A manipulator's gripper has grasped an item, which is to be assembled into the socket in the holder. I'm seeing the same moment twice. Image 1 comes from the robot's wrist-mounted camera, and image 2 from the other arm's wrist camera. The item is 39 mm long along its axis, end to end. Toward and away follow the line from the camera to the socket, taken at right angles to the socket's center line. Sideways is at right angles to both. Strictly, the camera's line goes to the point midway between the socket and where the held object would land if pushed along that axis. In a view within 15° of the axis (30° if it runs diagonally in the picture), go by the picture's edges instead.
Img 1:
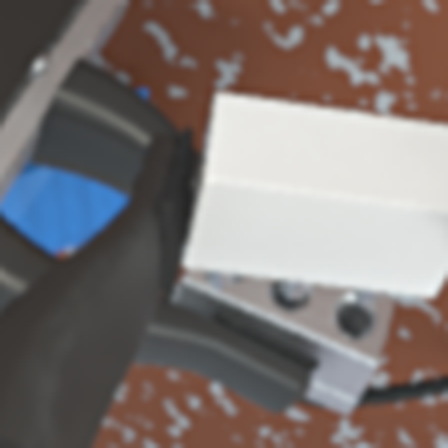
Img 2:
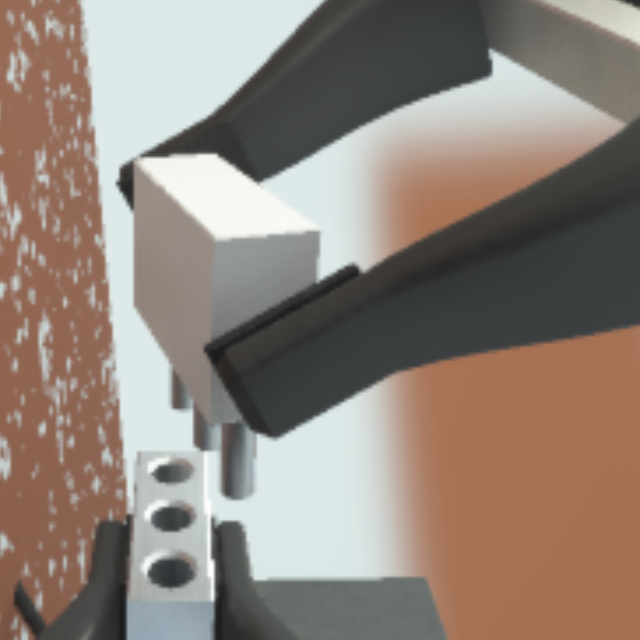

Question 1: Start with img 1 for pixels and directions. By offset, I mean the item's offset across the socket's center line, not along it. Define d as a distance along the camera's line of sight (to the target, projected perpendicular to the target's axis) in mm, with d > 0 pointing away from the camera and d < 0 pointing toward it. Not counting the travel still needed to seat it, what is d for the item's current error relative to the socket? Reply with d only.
-5.5

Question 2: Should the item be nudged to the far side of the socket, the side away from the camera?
Yes

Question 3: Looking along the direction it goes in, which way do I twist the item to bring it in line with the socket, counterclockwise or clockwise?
Twist it 17° clockwise.

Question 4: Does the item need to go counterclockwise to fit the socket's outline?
No

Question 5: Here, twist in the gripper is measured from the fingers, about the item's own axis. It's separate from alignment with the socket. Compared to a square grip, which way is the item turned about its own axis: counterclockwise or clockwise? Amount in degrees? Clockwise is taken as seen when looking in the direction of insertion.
1° clockwise

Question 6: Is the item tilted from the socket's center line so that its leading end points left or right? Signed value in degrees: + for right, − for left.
0
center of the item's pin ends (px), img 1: [293, 284]
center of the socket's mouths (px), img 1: [290, 289]
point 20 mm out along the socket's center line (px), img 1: [313, 233]
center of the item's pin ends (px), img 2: [208, 443]
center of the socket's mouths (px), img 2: [170, 515]
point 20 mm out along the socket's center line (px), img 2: [171, 402]
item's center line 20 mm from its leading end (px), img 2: [211, 321]
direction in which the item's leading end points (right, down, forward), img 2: [-0.01, 0.93, 0.37]
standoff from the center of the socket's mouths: 13.2 mm
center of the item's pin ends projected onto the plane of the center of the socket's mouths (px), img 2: [206, 515]
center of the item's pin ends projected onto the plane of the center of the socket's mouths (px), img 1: [279, 319]
